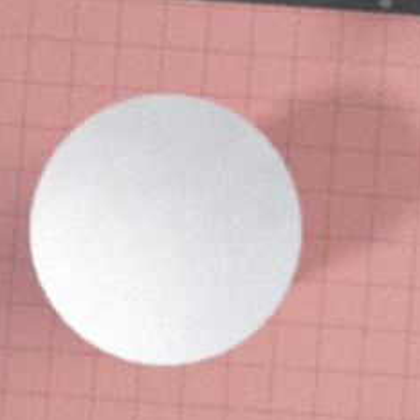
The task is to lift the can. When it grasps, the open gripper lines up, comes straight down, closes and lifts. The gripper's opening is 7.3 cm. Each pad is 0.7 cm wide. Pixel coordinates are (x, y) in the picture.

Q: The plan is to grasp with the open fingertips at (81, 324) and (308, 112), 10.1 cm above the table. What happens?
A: It's held firmly, and lifts cleanly.
